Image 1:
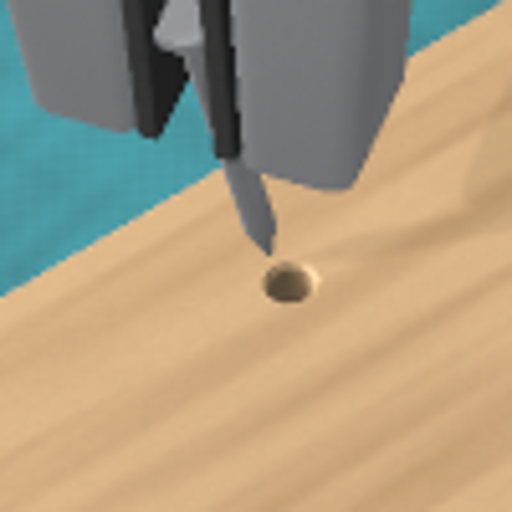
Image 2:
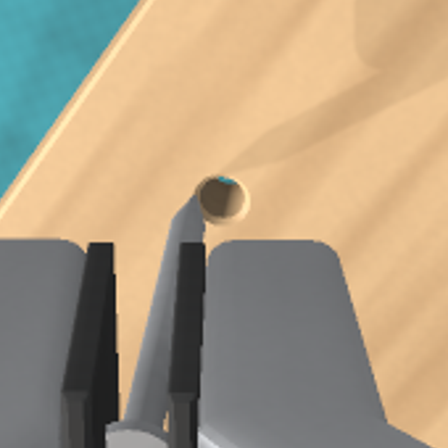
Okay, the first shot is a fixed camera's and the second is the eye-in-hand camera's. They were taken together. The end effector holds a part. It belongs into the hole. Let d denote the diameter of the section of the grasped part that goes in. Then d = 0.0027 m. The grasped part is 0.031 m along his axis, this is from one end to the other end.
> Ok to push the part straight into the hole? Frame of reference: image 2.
No. Swing the part's rear end 7° toward the camera, pivoting on its tip. Shift the part 2.1 mm right and 0.5 mm away from the camera. Then slide it straight in.
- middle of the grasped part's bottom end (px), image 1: (269, 253)
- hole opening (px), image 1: (290, 282)
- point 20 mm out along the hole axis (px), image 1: (253, 108)
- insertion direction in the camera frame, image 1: [0.01, 0.49, 0.87]
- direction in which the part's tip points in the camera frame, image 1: [0.05, 0.38, 0.92]
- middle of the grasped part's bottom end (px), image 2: (194, 196)
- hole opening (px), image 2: (221, 200)
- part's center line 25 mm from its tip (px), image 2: (147, 403)
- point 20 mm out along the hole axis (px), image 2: (189, 328)
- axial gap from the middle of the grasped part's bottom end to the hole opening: 1.7 mm
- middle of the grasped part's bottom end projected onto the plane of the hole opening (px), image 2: (197, 187)
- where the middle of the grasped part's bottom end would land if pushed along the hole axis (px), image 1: (272, 267)
